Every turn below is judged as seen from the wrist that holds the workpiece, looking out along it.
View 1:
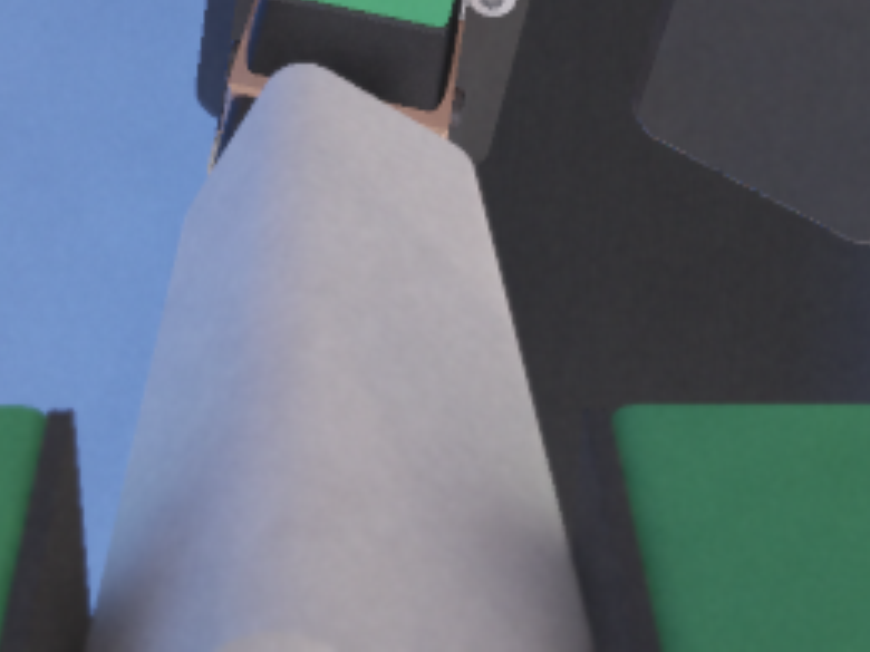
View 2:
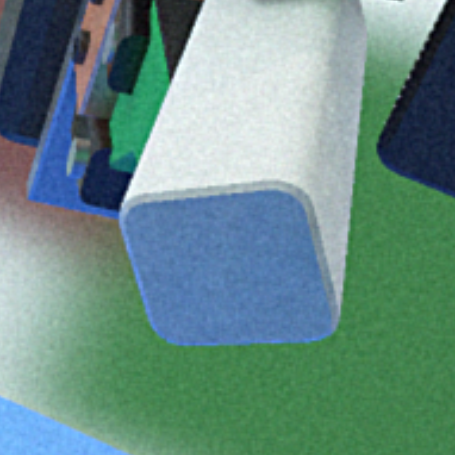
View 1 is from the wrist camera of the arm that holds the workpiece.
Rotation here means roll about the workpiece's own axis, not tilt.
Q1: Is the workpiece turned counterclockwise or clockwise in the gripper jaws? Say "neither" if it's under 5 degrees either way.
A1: clockwise
